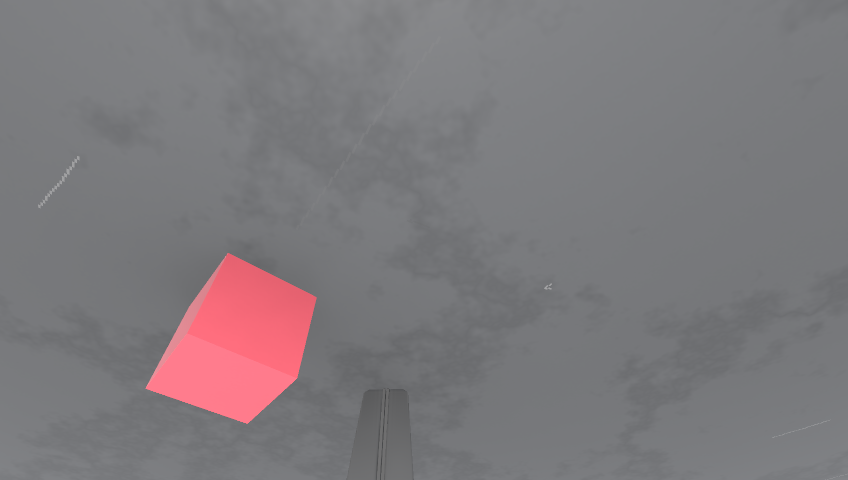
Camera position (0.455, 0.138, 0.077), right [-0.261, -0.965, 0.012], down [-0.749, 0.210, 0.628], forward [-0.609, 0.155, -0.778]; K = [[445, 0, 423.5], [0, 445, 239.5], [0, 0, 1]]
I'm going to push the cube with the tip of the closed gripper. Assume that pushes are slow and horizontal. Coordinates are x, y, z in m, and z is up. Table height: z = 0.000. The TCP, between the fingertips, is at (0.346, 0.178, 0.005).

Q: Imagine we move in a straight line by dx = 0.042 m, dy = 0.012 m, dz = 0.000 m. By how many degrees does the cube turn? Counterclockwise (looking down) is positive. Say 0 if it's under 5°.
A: 40
